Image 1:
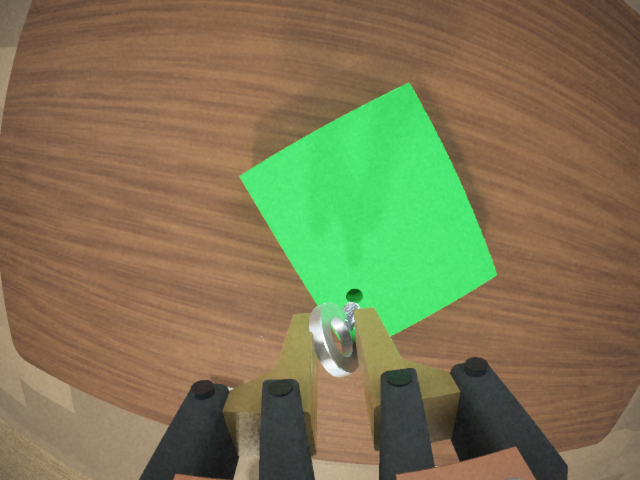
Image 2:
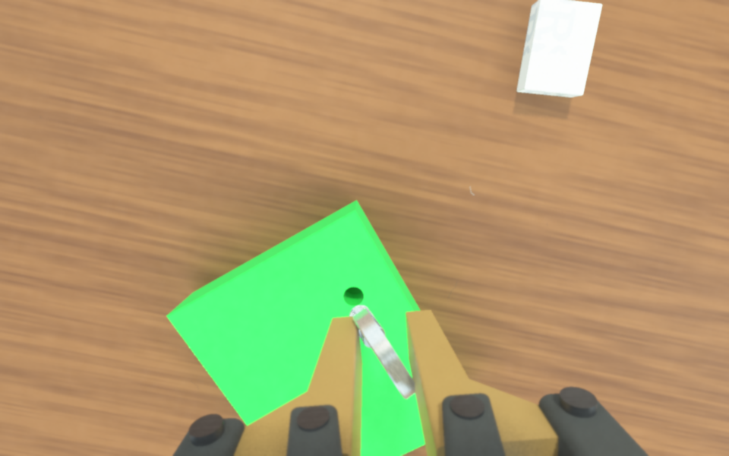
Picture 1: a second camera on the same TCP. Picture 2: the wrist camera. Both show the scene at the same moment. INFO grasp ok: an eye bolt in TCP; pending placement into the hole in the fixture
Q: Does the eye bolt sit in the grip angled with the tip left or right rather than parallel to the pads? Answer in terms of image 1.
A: right
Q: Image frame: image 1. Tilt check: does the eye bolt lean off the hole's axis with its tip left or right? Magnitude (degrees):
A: 17 degrees right
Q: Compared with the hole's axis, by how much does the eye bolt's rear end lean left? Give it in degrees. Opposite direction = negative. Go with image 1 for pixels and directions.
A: 17
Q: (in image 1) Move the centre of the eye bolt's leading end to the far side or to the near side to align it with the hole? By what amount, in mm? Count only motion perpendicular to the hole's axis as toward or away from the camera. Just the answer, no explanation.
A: 0.7 mm to the far side
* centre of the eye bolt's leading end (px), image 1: [352, 309]
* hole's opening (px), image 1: [354, 296]
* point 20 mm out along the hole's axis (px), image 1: [360, 321]
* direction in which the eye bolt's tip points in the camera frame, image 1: [0.30, -0.21, 0.93]
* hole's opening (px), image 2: [353, 296]
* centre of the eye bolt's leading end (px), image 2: [359, 314]
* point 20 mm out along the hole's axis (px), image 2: [351, 327]
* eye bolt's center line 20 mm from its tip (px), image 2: [384, 352]
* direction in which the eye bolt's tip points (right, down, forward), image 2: [-0.29, -0.21, 0.93]
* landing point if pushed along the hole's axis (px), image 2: [359, 297]
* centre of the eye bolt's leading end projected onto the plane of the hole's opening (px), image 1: [349, 295]
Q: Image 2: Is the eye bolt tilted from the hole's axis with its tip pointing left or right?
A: left
